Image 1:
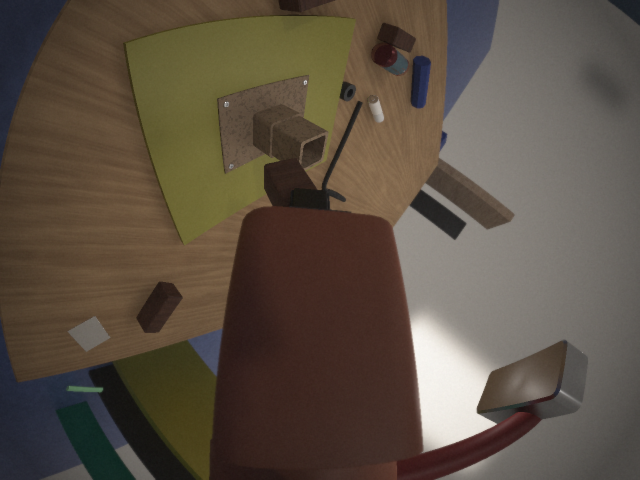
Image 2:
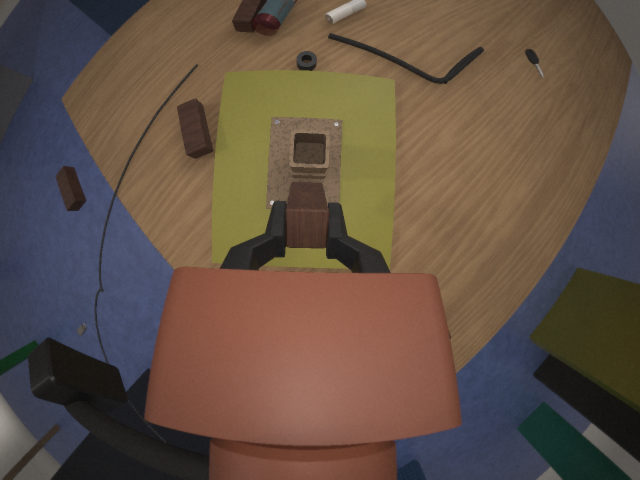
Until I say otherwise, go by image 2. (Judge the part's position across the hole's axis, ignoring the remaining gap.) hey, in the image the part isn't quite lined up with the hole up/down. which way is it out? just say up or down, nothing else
down

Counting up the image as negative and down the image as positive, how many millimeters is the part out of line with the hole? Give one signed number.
+34.8 mm

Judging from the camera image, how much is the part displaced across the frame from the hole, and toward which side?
2.2 mm toward the left

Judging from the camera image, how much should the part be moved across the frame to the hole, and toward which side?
2.2 mm toward the right

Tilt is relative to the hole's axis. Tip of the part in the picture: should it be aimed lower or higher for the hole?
lower

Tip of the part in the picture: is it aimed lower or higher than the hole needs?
higher
